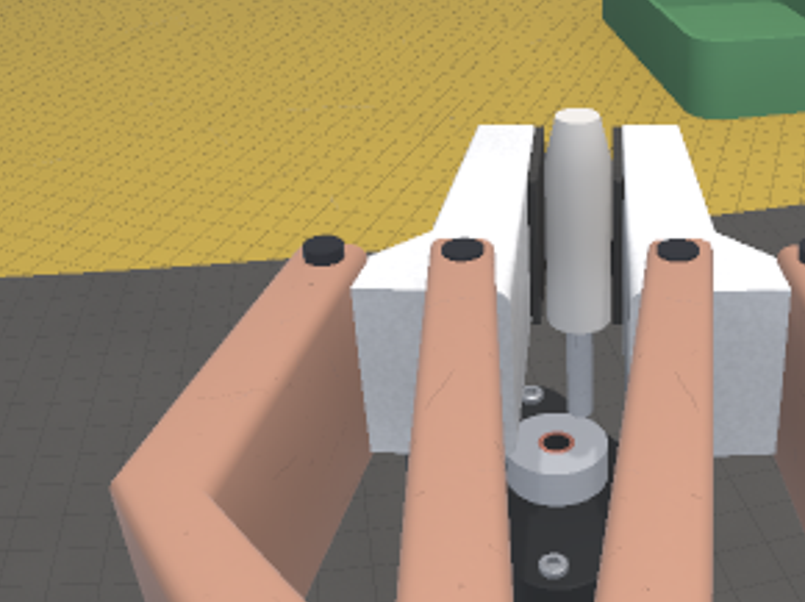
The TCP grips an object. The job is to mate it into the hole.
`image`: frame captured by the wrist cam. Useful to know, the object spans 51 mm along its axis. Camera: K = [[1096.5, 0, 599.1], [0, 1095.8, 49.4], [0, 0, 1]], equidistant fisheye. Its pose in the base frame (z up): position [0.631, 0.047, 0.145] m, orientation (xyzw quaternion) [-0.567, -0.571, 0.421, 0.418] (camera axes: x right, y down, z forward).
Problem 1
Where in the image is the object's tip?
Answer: (580, 412)

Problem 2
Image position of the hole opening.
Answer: (556, 442)

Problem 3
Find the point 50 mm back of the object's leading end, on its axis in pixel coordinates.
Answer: (577, 119)

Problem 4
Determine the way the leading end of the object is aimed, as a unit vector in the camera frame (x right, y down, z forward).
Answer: [0.00, 0.96, 0.30]

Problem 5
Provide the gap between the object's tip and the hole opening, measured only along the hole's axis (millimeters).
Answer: 9.5 mm

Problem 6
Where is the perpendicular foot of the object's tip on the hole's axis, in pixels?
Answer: (555, 397)

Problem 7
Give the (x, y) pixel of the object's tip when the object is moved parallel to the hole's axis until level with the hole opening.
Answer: (580, 458)

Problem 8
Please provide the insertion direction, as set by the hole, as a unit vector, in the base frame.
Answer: [0.00, 0.00, -1.00]

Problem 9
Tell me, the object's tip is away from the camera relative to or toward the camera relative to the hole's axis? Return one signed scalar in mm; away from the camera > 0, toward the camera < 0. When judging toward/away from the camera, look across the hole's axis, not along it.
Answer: -4.5

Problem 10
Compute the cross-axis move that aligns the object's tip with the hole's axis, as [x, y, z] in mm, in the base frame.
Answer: [-4.3, -4.1, 0.0]

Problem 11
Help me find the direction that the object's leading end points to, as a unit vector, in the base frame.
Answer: [0.00, 0.00, -1.00]

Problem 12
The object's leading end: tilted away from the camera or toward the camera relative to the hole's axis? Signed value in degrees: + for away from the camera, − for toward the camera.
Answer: 0

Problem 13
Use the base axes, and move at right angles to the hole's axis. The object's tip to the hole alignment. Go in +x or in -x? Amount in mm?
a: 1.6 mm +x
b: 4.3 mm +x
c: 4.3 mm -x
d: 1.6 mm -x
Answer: c
